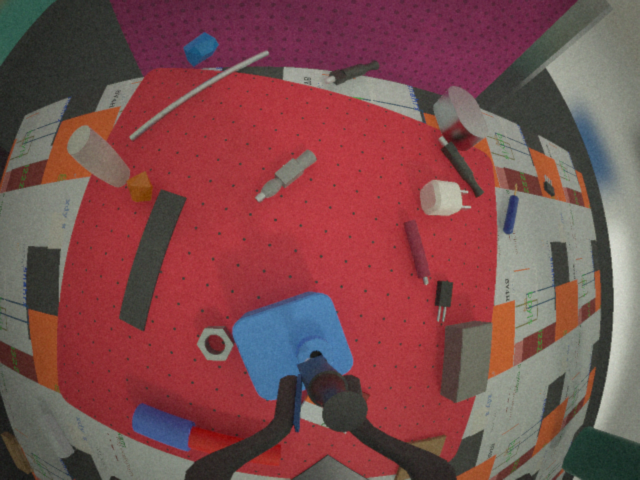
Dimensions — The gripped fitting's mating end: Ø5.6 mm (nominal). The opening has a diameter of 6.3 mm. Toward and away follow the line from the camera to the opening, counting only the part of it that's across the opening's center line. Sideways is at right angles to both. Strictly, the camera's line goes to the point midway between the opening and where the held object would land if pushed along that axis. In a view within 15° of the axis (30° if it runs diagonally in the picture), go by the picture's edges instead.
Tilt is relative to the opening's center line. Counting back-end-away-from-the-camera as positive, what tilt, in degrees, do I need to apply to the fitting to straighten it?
6 degrees

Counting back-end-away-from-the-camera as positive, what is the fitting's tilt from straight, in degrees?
-6 degrees

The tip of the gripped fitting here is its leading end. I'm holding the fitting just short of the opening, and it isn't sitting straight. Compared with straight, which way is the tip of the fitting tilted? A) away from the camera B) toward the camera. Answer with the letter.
A

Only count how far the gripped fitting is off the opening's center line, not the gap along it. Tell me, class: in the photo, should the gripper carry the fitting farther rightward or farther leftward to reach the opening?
It should carry it farther rightward.
